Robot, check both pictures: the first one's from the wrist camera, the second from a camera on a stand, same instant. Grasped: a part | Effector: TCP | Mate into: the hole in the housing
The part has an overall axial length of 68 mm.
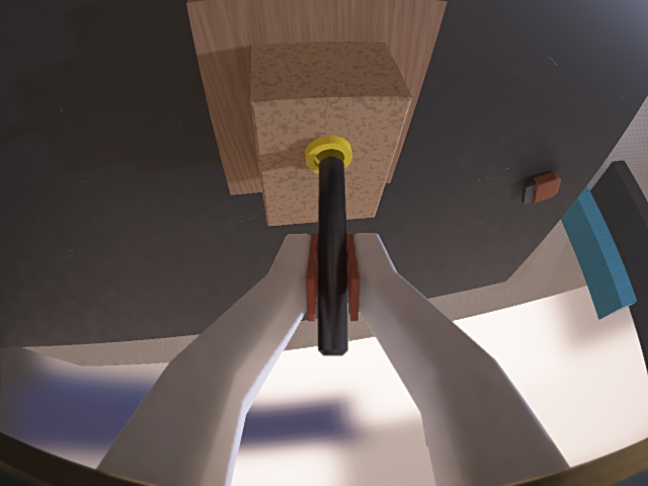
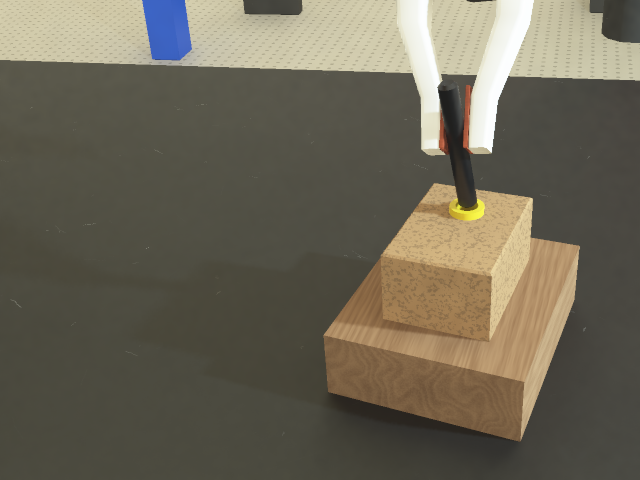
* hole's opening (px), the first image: (329, 159)
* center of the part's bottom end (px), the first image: (331, 161)
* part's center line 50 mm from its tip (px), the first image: (332, 298)
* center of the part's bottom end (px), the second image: (468, 204)
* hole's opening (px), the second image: (466, 205)
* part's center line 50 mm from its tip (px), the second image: (452, 117)
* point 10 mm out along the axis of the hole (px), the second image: (467, 187)
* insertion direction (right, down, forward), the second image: [0.06, 0.86, 0.51]
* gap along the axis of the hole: 1 mm
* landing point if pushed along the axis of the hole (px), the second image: (468, 205)
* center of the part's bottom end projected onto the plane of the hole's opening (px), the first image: (331, 159)

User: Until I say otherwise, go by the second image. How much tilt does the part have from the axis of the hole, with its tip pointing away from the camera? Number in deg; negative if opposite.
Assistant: 6

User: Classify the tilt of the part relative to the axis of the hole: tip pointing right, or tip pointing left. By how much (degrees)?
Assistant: right, 9°

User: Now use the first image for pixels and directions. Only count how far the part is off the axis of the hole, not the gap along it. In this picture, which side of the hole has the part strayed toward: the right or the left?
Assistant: It has strayed toward the right.

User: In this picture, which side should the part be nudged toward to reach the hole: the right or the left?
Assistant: It should be nudged toward the left.
